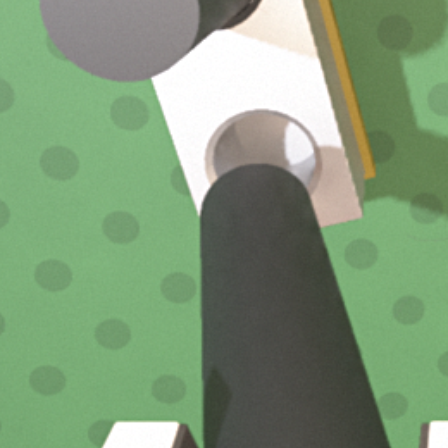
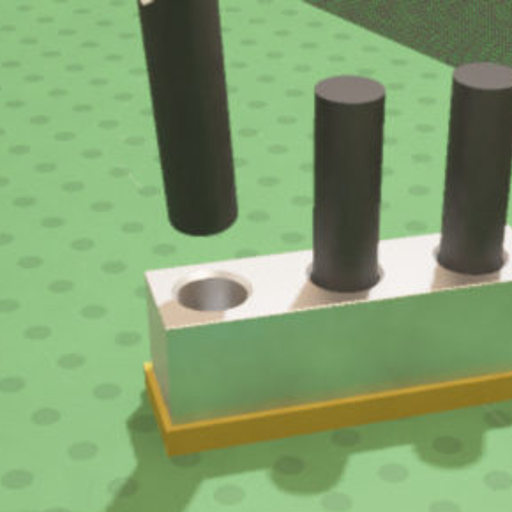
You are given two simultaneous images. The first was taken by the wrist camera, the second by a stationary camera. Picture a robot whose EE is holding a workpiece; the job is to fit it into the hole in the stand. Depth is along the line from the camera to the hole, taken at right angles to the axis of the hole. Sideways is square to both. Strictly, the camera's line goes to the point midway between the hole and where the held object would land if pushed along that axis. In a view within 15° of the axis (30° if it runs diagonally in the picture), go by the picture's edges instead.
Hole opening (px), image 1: (263,163)
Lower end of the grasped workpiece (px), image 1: (257,214)
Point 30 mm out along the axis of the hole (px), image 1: (247,201)
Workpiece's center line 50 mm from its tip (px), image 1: (275,320)
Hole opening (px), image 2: (212,290)
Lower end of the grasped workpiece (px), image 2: (203,214)
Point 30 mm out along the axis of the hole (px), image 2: (209,218)
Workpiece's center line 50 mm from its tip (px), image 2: (189,93)
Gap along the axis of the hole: 33.1 mm
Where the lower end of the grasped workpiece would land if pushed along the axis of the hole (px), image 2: (206,293)
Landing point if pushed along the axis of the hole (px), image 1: (273,170)
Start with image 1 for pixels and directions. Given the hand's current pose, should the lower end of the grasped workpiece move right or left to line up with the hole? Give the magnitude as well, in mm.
Left, 3.0 mm
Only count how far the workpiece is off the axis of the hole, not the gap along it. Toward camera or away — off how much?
0.9 mm away from the camera.
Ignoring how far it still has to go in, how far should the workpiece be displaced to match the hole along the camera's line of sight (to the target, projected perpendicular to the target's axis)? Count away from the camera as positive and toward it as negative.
-0.9 mm
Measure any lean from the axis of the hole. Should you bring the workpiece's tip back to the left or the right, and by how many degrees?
The right, 11°
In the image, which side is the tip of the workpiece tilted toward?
Left
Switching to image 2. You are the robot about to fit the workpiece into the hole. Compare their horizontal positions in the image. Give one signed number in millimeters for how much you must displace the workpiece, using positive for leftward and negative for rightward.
-2.1 mm
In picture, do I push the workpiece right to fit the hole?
Yes
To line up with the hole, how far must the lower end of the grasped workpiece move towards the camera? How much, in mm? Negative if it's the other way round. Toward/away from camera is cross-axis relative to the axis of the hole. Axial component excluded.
-2.4
